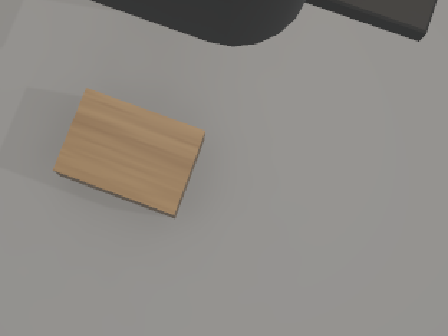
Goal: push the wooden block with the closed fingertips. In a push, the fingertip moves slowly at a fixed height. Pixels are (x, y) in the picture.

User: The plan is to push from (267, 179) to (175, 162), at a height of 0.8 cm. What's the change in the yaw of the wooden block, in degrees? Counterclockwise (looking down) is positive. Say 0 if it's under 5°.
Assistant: 0
